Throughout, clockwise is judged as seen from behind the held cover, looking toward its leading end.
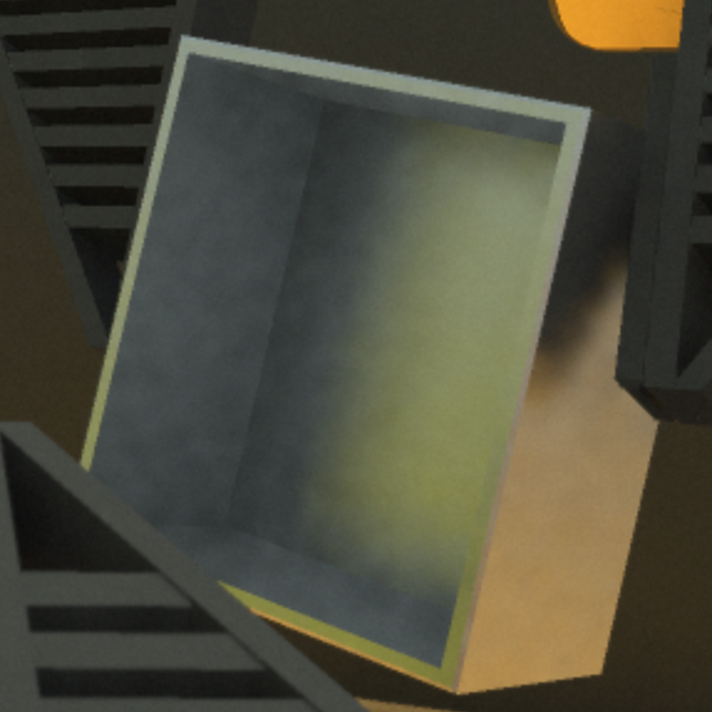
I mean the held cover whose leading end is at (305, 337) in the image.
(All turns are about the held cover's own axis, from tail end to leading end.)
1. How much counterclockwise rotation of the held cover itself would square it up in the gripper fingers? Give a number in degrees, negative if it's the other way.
-11
